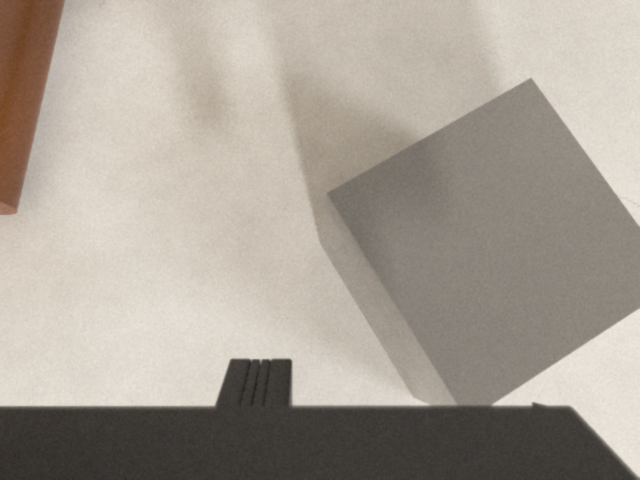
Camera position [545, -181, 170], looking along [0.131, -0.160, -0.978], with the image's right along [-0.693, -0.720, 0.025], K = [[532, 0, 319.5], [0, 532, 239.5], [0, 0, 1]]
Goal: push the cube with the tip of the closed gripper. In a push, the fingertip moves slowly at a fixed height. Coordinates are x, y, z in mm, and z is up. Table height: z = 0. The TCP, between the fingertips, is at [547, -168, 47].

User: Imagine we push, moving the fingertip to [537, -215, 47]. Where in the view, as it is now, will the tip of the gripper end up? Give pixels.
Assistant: [432, 272]

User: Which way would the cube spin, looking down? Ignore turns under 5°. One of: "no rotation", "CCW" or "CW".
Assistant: no rotation

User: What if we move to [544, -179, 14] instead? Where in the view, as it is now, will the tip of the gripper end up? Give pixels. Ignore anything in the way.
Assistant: [301, 356]

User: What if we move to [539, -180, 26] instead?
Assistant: [320, 368]

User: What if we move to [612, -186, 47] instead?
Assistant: [130, 134]
